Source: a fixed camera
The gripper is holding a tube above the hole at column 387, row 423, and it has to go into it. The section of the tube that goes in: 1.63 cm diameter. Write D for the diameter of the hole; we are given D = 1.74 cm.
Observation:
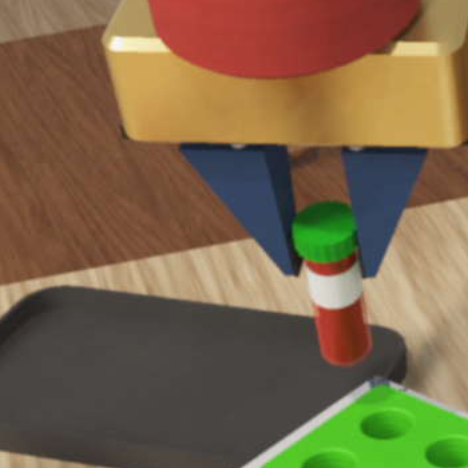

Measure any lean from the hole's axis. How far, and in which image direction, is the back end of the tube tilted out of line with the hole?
3° to the left

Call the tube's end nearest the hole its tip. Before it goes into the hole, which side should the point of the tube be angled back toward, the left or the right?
It should be angled back toward the left.

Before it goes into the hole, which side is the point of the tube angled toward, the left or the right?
It's angled toward the right.

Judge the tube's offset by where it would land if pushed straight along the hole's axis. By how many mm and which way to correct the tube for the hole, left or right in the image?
11.2 mm right

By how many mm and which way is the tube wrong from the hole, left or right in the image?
11.2 mm left

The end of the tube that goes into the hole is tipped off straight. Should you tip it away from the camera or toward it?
toward

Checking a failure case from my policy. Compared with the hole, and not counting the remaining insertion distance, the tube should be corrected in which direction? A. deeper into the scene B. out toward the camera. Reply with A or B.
B

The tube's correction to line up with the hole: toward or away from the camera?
Toward

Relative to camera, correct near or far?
Near
